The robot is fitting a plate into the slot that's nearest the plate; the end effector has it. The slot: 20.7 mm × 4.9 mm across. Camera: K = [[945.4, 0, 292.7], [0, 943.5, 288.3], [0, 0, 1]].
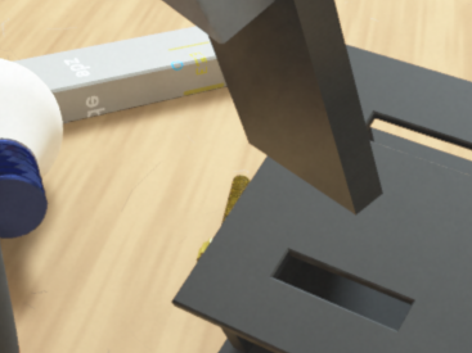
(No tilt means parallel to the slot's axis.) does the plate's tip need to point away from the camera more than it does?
yes
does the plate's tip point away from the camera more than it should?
no
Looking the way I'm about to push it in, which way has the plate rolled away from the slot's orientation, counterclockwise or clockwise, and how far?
Clockwise, 17°.
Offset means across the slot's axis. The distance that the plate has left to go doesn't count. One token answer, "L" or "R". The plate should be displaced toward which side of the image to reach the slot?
L
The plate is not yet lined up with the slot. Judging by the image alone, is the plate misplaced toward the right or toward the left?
Toward the right
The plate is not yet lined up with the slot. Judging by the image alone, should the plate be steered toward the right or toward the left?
Toward the left
